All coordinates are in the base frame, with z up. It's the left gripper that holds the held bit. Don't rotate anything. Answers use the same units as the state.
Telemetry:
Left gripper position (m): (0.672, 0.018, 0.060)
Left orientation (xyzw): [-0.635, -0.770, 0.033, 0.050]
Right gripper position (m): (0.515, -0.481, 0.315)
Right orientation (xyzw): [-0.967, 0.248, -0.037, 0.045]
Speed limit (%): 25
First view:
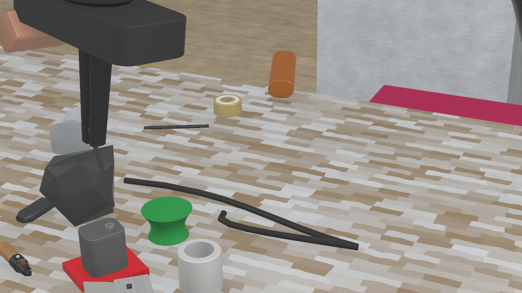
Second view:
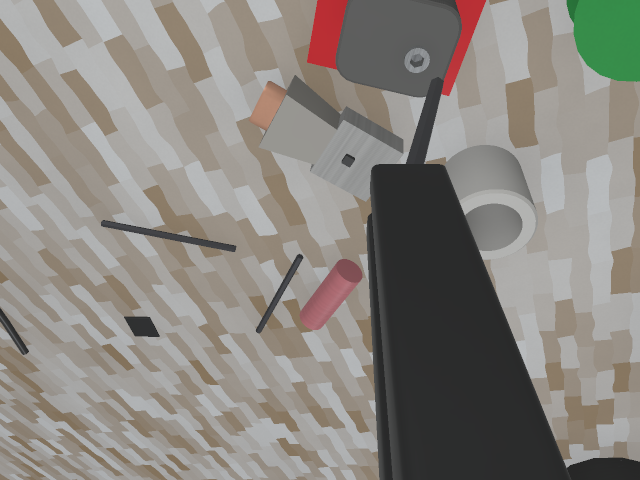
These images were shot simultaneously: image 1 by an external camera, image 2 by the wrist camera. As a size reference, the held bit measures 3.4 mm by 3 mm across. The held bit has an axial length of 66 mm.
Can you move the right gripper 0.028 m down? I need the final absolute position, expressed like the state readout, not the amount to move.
(0.515, -0.481, 0.287)
